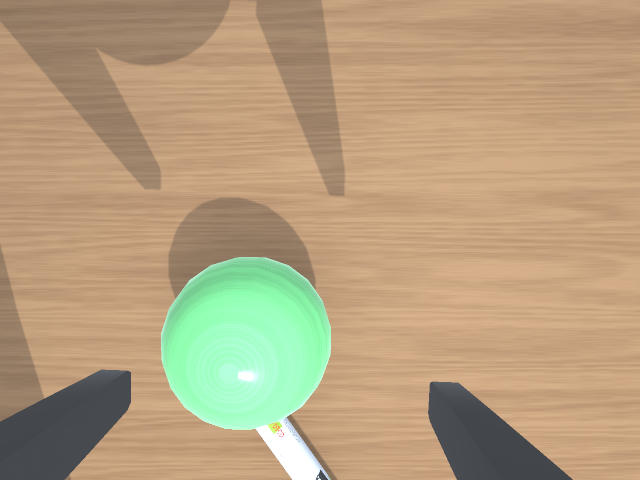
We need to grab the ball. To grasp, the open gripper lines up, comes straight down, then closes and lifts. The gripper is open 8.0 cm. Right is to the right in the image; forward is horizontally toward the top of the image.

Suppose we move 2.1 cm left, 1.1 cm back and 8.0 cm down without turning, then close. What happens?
It's held firmly, and lifts cleanly.

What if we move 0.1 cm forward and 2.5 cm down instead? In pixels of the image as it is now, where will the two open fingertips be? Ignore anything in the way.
[168, 349] and [408, 357]

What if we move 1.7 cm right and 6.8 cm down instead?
[245, 316] and [423, 322]

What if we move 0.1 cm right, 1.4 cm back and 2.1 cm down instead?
[169, 397] and [413, 406]

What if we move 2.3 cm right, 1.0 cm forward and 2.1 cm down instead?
[234, 327] and [483, 336]

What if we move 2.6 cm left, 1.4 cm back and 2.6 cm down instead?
[96, 390] and [331, 399]

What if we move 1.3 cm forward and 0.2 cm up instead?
[125, 341] and [431, 351]
